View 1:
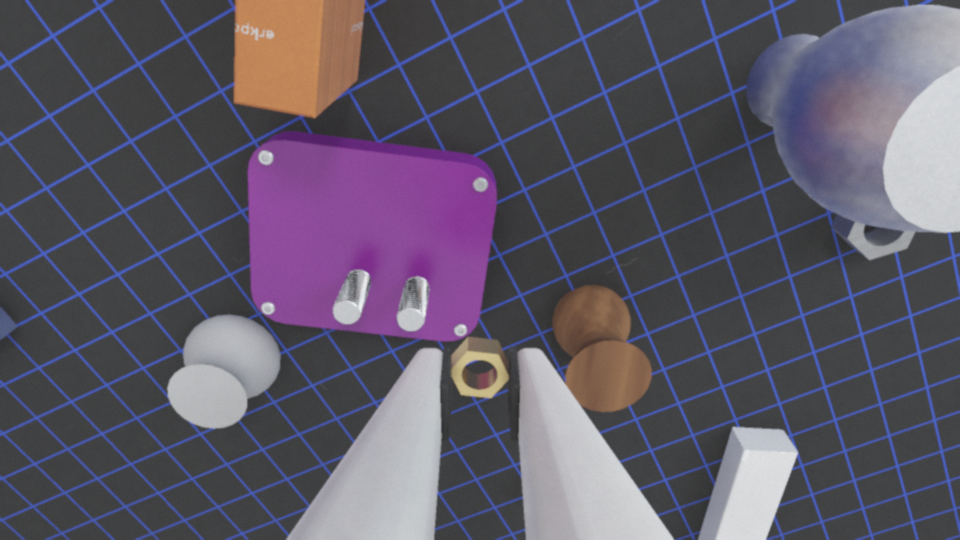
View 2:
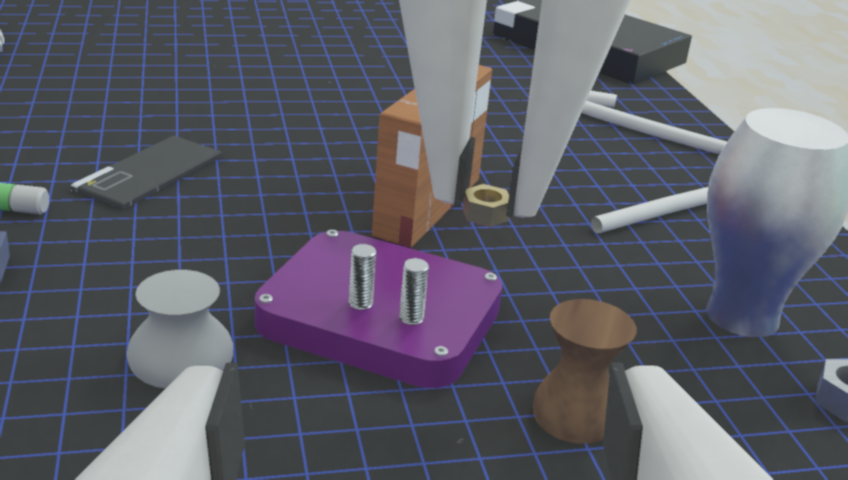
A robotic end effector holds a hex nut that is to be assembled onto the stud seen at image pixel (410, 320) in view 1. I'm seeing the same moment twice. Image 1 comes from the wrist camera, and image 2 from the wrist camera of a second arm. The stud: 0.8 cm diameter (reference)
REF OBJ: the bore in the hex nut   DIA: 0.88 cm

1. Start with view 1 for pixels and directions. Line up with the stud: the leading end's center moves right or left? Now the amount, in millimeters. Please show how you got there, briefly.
Leading end at (479, 359), stud at (410, 320)
Gap along the axis ≈ 21.3 mm
Pushed straight on, it lands at (479, 317)
Its miss has a component of 68.4 px right
Scale that way ≈ 3.54 px/mm
Offset = 68.4 / 3.54 = 19.3 mm
Answer: 19.3 mm left
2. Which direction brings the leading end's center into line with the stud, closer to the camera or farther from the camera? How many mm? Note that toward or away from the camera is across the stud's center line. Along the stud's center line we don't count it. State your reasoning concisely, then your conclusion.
View 1: leading end at (479, 359), stud at (410, 320)
View 2: leading end at (485, 215), stud at (416, 264)
Let g be the gap along the axis, d the offset away from view 1's camera, and s the offset to the right in view 1
s ≈ 19.3 mm
In view 1 it looks 6.4 mm out along the axis: 0.51 g + 0.86 d - 0.09 s = 6.4
In view 2 it looks 16.7 mm out along the axis: 0.86 g - 0.49 d - 0.16 s = 16.7
Solving: g = 21.2 mm, d = -3.1 mm
Answer: 3.1 mm farther
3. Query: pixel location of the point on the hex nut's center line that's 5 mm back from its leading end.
(479, 370)
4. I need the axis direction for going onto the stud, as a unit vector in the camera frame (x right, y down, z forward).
[0.00, -0.43, 0.90]
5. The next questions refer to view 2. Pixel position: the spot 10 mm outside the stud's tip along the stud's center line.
(418, 237)
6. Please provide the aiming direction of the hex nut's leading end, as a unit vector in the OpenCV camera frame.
[-0.08, 0.86, 0.50]
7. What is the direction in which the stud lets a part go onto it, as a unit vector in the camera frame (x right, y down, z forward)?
[-0.08, 0.86, 0.50]
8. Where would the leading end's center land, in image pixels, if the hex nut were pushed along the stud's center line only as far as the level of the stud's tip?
(477, 275)
